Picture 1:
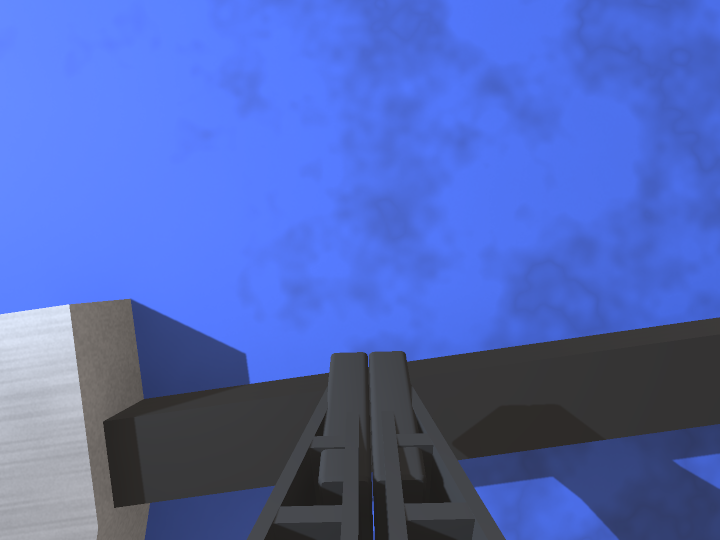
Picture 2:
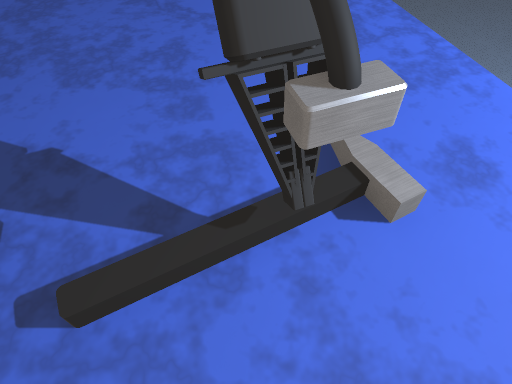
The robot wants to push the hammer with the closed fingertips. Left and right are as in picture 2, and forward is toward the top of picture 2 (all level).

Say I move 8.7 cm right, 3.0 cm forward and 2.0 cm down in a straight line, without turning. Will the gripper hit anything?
Yes.
